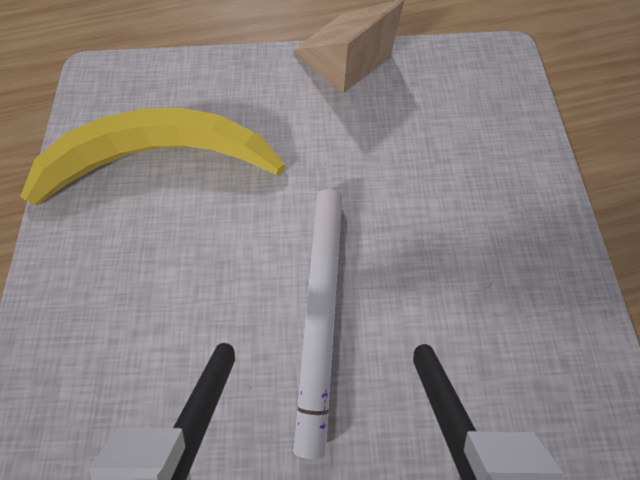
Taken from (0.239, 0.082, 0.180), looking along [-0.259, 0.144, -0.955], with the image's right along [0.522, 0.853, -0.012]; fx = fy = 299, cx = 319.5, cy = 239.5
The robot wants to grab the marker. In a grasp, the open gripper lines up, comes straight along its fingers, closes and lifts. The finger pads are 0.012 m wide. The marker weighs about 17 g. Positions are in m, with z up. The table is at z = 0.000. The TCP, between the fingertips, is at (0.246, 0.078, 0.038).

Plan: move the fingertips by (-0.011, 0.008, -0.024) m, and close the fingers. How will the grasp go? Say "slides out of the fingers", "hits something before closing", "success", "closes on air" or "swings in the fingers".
slides out of the fingers

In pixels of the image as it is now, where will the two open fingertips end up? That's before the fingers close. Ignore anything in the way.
(251, 324) and (399, 325)

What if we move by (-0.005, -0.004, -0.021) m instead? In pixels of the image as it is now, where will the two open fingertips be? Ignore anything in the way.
(234, 346) and (388, 347)

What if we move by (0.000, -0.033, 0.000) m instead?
(167, 395) and (350, 397)

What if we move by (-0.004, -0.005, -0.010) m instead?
(228, 349) and (393, 350)

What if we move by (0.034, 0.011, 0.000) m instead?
(295, 410) and (482, 412)

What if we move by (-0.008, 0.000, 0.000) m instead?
(228, 338) and (402, 339)

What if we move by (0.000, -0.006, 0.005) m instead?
(220, 361) and (405, 362)
